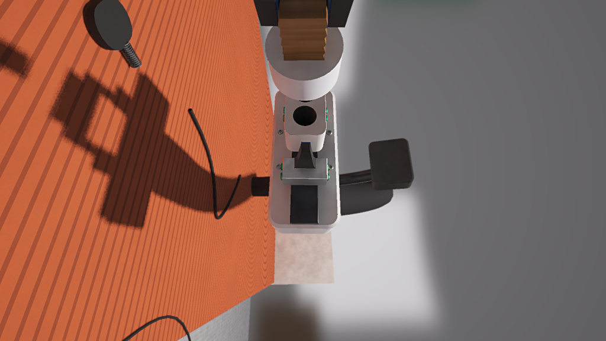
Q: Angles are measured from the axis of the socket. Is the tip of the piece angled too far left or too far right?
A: Too far right

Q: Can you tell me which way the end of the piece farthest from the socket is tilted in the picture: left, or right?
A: Left

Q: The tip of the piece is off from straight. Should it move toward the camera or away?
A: toward

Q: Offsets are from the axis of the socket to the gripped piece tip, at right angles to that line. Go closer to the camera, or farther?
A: Closer.

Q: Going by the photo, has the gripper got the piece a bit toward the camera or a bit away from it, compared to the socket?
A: A bit away from the camera, 4 mm.
